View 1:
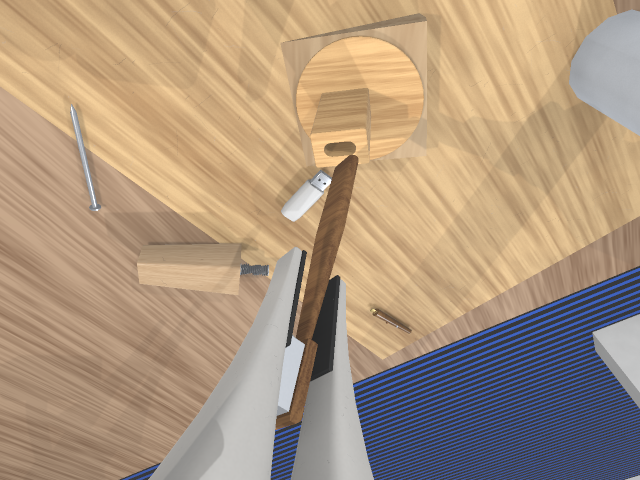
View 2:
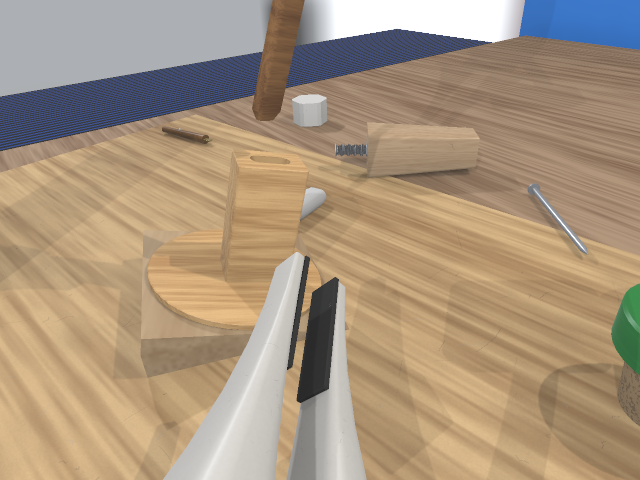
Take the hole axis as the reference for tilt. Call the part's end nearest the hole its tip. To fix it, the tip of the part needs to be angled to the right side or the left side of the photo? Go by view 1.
It needs to be angled to the left side.

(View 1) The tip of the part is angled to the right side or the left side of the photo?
It is angled to the right side.

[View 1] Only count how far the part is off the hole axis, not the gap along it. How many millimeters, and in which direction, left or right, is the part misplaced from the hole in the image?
5 mm, right

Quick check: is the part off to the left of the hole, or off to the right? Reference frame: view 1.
It's off to the right.

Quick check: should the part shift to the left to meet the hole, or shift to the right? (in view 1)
It should shift to the left.

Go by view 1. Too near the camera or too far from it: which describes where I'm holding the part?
Too near the camera.

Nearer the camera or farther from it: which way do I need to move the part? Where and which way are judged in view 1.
Farther from it.

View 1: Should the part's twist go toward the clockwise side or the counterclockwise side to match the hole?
clockwise
